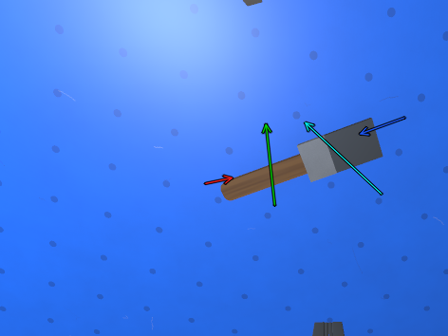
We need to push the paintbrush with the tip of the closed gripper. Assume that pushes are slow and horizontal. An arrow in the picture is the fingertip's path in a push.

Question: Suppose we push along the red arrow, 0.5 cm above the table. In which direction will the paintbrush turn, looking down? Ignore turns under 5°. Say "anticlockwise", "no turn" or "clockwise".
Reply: no turn
